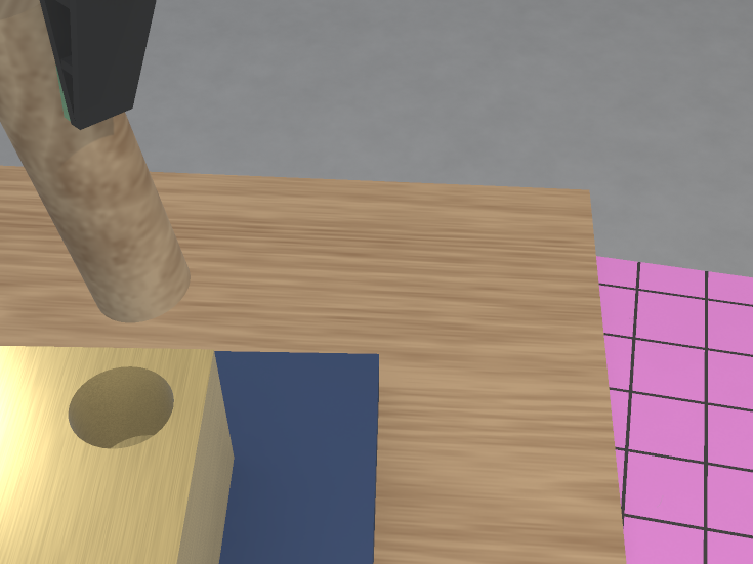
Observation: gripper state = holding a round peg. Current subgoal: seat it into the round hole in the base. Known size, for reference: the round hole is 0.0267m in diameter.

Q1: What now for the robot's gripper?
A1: Swing the round peg's back end 8.1 degrees to the right, pivoting on its lower end. Move the round peg 13 mm to the left and 6 mm toward the viewer. Then push it straight in.
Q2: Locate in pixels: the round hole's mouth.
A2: (121, 406)
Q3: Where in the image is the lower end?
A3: (143, 286)
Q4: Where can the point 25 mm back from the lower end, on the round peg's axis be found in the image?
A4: (106, 208)
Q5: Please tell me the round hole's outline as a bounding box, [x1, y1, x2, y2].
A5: [68, 366, 173, 448]
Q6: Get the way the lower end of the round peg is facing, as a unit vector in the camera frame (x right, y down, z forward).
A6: [0.15, 0.62, 0.77]
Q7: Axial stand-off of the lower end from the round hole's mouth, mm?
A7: 33 mm
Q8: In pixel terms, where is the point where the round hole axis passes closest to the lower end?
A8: (94, 318)
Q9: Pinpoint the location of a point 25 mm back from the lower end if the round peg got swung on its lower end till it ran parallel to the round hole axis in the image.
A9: (122, 204)
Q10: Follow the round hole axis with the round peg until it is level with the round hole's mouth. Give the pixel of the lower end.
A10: (165, 374)
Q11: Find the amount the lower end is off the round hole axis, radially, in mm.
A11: 14
